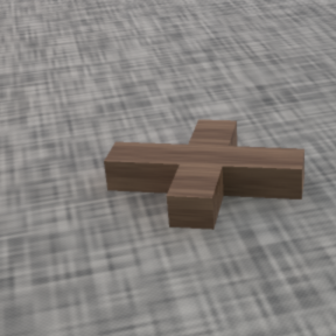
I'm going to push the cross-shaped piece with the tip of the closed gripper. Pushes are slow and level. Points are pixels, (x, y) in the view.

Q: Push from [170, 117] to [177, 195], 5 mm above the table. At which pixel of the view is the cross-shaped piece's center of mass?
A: [205, 169]

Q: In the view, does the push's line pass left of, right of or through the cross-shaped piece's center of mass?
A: Left of it

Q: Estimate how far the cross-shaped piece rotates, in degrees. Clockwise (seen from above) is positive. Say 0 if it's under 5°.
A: -31
